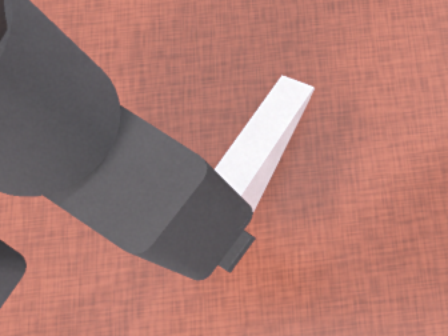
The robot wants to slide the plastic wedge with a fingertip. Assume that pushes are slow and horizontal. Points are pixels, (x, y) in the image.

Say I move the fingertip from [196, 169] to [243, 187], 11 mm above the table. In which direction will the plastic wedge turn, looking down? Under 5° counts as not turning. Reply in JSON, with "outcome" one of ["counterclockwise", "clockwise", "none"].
{"outcome": "counterclockwise"}
